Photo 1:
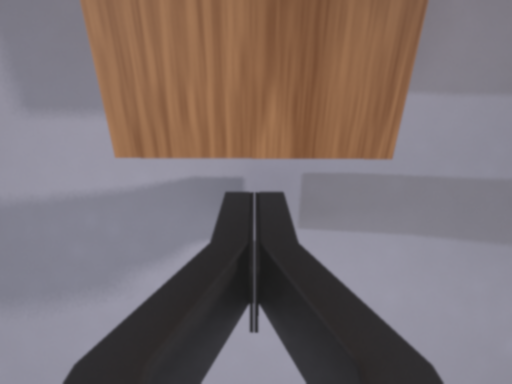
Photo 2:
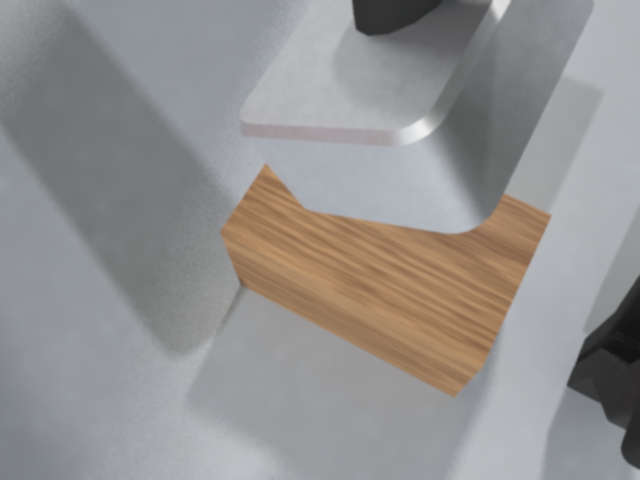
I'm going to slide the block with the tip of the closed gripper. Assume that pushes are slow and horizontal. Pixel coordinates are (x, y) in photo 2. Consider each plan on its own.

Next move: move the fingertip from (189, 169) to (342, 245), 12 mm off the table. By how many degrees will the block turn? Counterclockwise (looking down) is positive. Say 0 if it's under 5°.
0

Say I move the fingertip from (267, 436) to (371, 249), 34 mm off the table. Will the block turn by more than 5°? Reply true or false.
false

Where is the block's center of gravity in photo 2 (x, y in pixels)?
(380, 253)

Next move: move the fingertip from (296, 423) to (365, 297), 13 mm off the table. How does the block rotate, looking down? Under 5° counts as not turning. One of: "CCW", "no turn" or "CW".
no turn

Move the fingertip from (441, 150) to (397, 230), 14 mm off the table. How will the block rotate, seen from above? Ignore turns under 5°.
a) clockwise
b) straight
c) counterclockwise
b

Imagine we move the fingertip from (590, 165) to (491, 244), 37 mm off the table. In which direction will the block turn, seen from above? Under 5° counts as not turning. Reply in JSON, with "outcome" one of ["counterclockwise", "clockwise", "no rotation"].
{"outcome": "clockwise"}

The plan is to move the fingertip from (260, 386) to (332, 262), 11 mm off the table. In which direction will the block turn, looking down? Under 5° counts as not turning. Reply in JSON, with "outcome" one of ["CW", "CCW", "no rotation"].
{"outcome": "CW"}

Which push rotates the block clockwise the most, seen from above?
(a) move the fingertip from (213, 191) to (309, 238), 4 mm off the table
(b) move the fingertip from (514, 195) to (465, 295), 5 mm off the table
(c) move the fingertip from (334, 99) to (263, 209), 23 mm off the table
(b)
